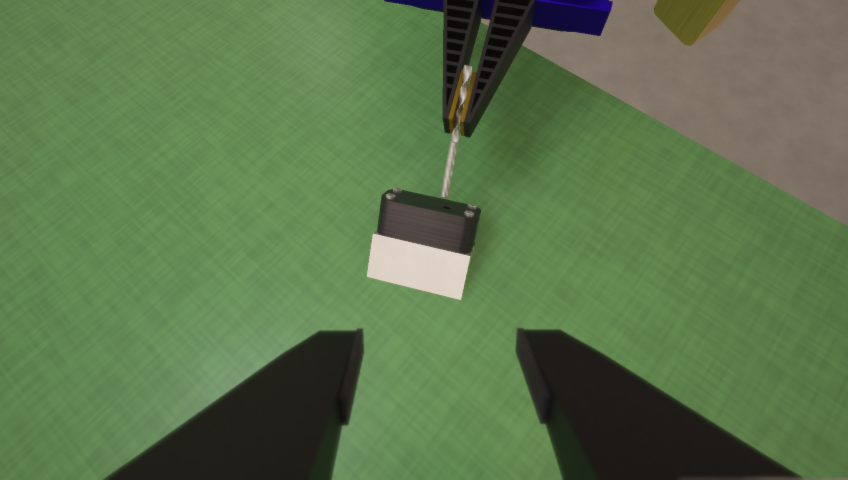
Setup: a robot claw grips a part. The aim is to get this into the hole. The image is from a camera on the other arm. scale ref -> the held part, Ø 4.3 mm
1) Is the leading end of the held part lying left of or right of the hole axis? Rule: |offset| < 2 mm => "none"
Left
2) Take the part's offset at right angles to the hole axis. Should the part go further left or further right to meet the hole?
right
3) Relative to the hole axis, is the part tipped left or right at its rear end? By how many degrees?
0 deg
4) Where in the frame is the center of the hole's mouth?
(447, 207)
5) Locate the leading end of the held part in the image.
(444, 196)
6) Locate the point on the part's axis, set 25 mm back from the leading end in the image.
(452, 151)
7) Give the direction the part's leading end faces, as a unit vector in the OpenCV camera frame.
[-0.16, 0.91, 0.37]
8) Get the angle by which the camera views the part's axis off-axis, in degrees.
74
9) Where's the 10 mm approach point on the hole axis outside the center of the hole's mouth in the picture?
(450, 190)
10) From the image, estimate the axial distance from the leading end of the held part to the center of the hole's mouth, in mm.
6
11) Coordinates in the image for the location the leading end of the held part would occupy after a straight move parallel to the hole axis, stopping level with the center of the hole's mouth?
(442, 207)
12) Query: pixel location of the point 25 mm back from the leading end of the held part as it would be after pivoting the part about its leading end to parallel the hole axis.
(452, 151)
